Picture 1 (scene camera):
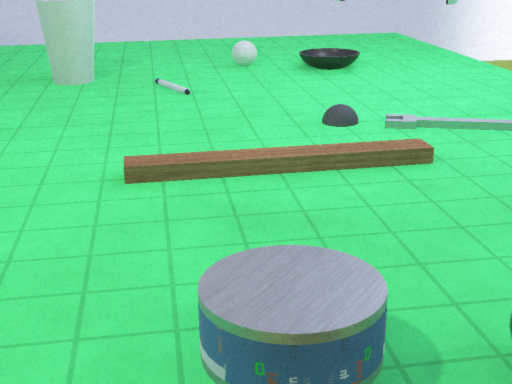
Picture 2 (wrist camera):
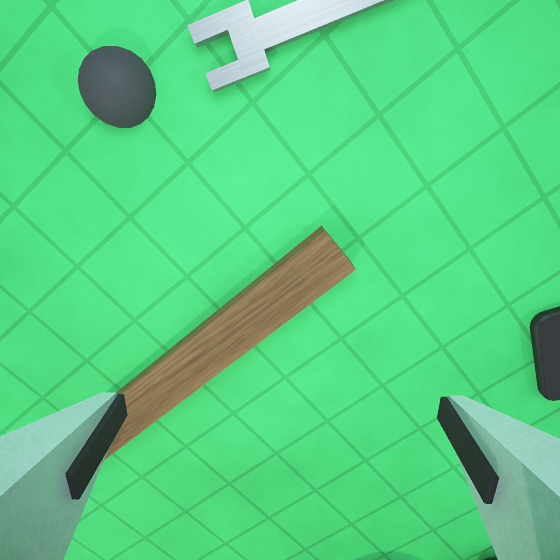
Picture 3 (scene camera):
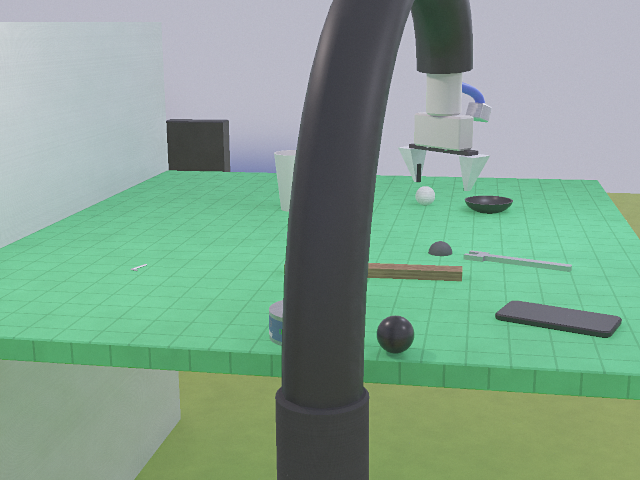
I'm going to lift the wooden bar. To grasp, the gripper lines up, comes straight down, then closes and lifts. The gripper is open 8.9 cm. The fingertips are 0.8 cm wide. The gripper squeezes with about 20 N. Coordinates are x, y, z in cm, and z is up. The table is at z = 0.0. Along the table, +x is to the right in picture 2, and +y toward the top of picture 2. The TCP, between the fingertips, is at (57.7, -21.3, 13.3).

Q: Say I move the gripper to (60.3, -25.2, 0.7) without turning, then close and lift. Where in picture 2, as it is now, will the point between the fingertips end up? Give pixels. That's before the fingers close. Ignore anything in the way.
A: (323, 325)

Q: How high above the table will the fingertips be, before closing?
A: 0.7 cm

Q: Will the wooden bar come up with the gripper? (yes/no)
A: no

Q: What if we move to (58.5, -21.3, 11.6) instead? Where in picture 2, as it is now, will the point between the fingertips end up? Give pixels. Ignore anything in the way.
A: (307, 370)

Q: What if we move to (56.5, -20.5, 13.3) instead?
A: (238, 381)

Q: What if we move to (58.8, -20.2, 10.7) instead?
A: (313, 330)

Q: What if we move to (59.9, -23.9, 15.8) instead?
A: (369, 557)

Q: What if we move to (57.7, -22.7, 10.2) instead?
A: (282, 382)

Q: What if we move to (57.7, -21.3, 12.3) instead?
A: (281, 383)

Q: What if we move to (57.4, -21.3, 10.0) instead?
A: (273, 346)
